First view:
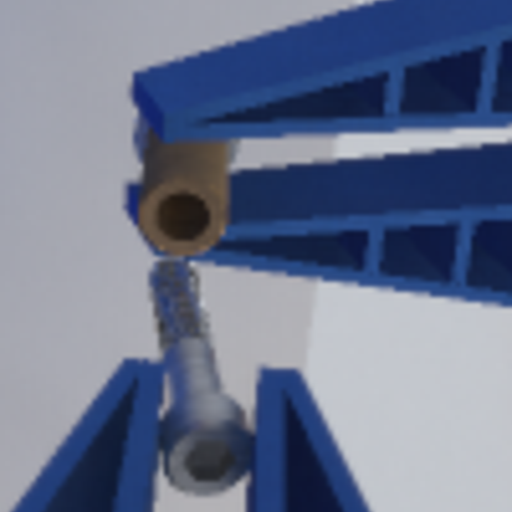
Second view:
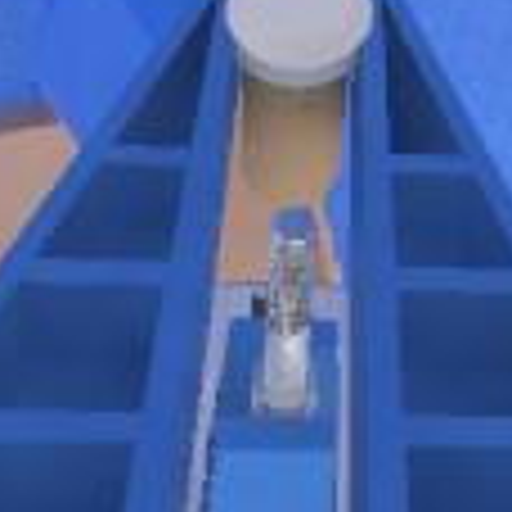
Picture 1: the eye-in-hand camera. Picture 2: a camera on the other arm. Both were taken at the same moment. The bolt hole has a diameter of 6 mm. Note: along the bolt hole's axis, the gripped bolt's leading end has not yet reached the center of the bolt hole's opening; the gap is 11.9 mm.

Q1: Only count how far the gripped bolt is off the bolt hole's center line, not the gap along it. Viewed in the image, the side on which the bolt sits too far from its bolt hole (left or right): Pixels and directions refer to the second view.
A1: Right
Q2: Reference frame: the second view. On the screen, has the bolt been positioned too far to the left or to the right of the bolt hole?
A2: It has been positioned too far to the right.
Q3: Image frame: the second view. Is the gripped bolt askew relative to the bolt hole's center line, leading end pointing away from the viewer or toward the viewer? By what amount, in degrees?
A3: Away, 7.2°
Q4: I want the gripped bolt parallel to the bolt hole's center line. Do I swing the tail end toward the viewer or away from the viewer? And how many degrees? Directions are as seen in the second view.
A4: Away, 7.2°
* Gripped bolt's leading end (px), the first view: [172, 276]
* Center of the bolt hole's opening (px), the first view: [182, 217]
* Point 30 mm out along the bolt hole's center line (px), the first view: [174, 363]
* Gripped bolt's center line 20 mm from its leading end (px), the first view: [194, 384]
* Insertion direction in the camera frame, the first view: [-0.12, -0.34, 0.93]
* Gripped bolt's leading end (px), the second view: [294, 222]
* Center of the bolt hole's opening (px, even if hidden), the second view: [290, 163]
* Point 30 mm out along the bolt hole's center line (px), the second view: [280, 314]
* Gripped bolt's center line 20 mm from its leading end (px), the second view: [287, 339]
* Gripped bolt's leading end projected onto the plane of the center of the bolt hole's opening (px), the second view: [299, 158]
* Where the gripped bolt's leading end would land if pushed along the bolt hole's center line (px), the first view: [176, 223]
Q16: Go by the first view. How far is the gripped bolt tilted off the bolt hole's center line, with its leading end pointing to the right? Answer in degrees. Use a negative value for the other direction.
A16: -7.2
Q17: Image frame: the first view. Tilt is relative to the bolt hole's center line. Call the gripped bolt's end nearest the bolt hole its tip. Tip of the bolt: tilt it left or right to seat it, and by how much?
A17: Right by 7.2°
